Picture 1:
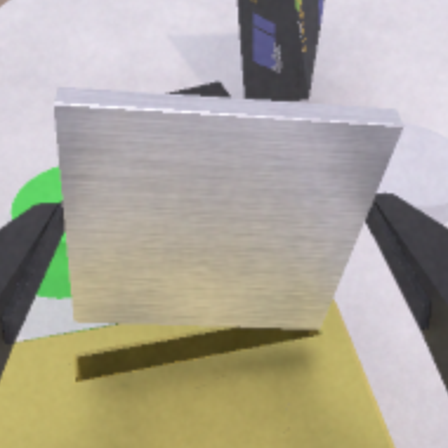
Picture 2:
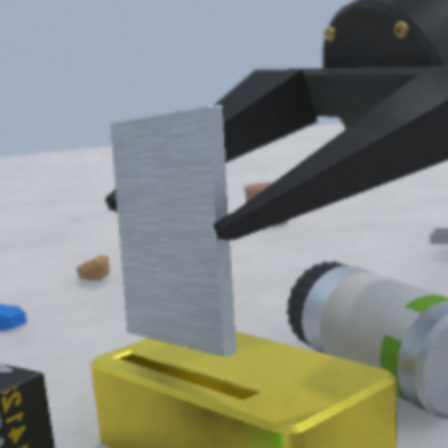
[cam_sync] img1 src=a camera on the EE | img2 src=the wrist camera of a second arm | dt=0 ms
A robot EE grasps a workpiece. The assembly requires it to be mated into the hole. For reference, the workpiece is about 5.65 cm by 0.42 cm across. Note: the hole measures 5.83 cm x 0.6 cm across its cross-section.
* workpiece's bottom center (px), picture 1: (199, 317)
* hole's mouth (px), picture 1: (199, 344)
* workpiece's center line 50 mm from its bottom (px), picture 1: (222, 172)
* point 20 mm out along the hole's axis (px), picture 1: (196, 291)
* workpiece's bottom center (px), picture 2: (177, 343)
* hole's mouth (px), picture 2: (182, 373)
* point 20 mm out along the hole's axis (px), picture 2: (175, 310)
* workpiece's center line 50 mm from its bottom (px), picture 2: (165, 172)
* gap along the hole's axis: 10 mm
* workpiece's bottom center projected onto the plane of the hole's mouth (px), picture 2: (180, 373)
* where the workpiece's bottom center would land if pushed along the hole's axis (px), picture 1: (200, 342)
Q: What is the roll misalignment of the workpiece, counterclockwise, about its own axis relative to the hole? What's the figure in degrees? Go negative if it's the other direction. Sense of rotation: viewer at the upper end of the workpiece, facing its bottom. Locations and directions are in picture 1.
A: -9.4
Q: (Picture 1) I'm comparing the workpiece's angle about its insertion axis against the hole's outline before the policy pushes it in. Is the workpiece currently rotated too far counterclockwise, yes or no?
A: No.
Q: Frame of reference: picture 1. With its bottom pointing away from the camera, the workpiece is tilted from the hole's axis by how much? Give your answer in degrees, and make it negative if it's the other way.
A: +6.0
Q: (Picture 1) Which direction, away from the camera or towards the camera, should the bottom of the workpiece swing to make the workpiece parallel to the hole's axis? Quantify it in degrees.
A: towards, 6.0°
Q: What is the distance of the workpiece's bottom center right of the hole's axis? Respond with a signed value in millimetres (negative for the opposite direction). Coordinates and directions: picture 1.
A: 0
